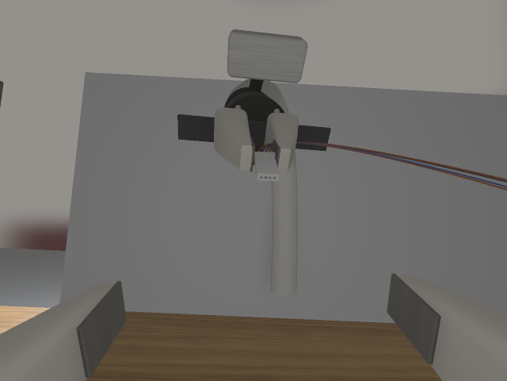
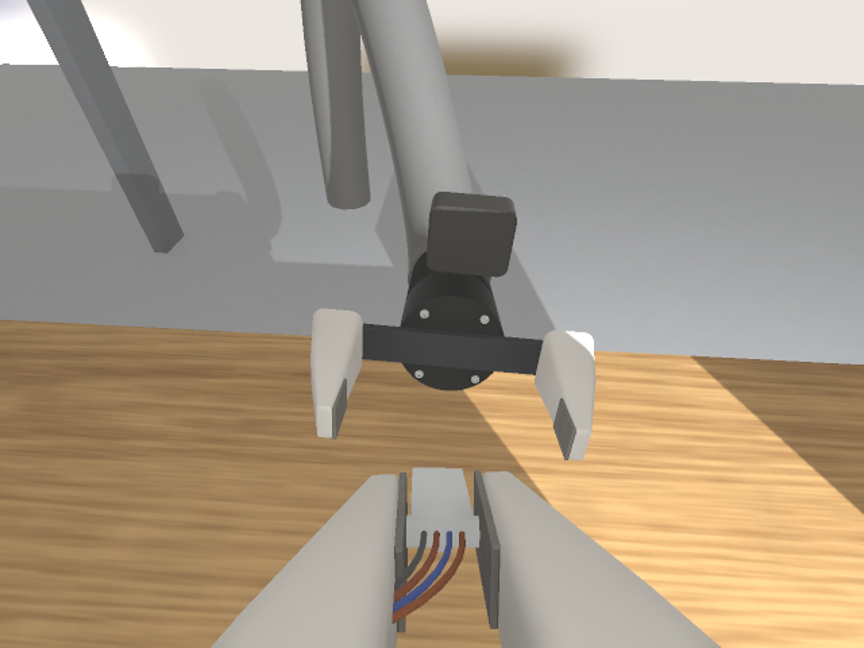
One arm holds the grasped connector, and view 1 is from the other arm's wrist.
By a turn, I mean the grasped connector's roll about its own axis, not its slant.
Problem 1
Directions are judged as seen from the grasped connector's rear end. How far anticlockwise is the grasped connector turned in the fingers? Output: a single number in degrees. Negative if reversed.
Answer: -2
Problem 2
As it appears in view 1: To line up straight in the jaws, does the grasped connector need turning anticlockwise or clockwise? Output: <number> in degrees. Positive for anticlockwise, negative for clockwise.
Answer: -2
